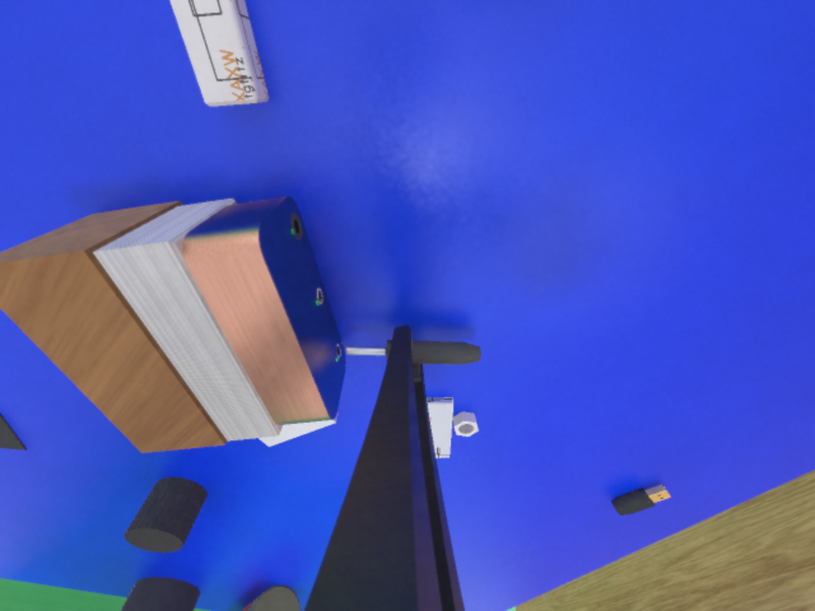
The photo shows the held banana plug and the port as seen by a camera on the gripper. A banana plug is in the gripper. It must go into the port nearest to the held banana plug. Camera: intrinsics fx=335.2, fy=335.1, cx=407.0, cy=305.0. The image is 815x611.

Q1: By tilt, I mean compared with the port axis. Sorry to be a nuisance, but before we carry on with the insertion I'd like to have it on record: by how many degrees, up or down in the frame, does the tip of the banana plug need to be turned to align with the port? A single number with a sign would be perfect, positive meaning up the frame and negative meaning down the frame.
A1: -8°
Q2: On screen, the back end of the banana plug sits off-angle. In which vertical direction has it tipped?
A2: Down
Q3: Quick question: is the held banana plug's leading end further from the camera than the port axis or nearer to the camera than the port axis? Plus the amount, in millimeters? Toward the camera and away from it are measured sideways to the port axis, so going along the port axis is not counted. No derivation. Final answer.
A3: 0 mm
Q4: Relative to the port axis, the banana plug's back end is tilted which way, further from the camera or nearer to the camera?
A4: further
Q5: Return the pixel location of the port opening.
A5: (338, 350)
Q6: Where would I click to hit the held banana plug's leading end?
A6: (346, 350)
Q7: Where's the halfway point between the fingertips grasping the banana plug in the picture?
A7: (408, 343)
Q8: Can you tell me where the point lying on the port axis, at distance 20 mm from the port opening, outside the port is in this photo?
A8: (382, 345)
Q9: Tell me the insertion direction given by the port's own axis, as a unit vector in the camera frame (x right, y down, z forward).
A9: [-0.99, 0.12, 0.07]
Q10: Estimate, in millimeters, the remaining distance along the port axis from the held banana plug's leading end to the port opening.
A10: 4 mm
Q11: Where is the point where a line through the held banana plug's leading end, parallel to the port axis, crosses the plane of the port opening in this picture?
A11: (338, 351)
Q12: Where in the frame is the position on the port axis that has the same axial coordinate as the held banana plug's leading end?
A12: (346, 349)
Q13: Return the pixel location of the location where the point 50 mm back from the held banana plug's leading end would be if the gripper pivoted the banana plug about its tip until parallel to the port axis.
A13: (458, 337)
